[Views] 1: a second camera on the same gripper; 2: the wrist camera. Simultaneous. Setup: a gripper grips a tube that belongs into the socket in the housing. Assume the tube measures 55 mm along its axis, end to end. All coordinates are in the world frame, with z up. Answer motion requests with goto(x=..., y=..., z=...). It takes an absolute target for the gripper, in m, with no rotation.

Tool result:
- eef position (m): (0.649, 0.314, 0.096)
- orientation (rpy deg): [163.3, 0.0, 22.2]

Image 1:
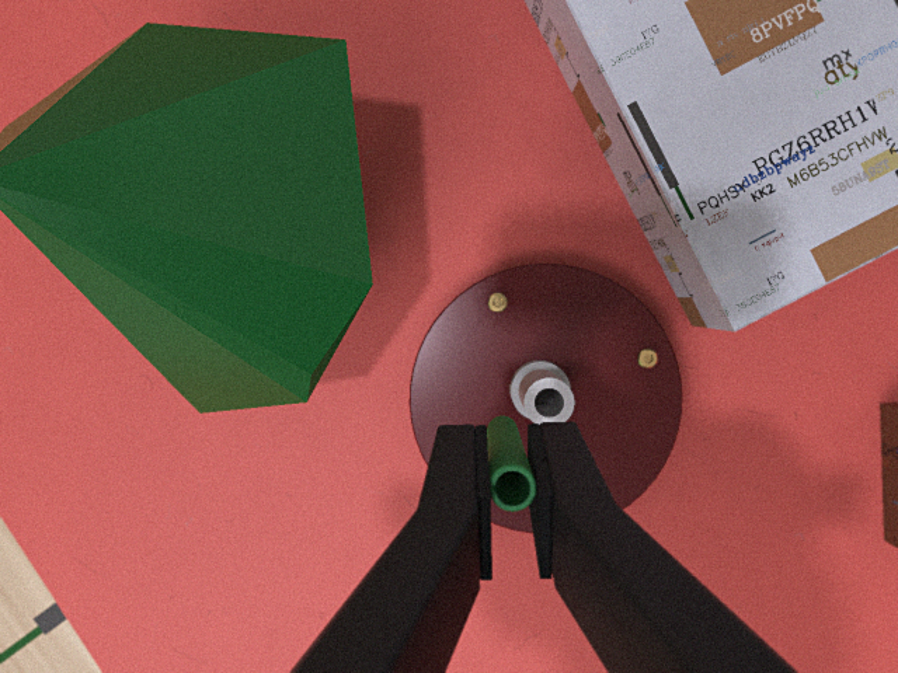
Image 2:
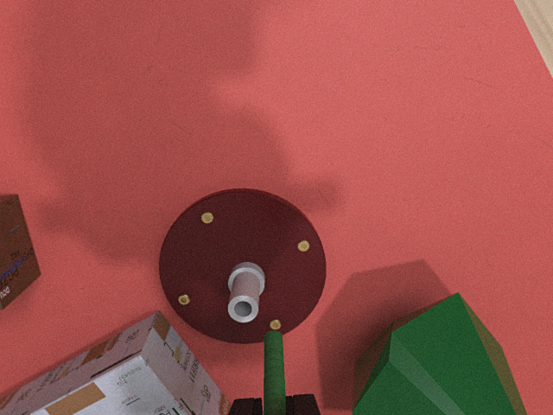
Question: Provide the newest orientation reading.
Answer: [163.3, 0.0, 22.2]

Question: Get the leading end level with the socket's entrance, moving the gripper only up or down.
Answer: goto(x=0.649, y=0.314, z=0.071)

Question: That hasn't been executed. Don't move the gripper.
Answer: goto(x=0.649, y=0.314, z=0.096)
